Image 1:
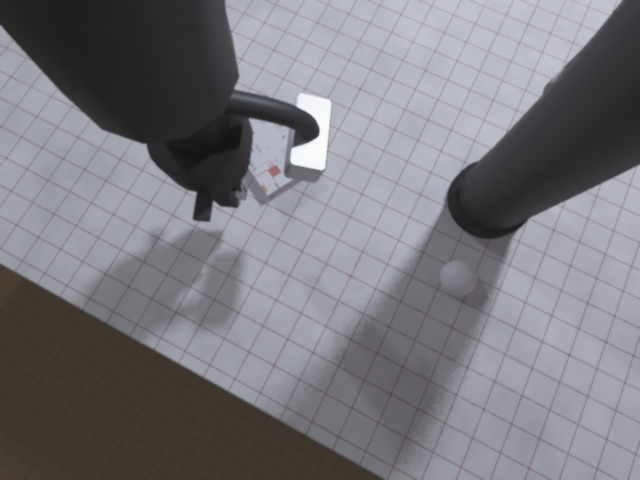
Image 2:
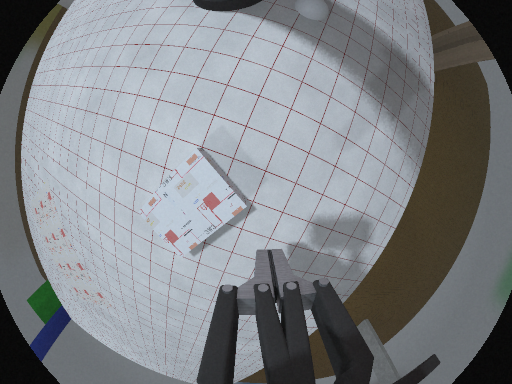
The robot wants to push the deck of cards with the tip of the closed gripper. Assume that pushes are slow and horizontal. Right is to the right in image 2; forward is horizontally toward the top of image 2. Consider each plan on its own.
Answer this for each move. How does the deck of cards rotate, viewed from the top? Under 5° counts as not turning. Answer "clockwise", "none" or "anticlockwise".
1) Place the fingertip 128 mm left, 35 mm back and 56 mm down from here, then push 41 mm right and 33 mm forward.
none
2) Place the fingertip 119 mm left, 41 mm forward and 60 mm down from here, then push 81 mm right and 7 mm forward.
clockwise
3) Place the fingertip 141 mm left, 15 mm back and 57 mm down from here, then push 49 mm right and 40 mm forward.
clockwise
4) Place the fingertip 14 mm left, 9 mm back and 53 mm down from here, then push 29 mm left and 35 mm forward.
anticlockwise
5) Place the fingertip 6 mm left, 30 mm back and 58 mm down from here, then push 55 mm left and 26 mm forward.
clockwise
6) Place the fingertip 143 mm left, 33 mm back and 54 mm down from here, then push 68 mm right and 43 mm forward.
none
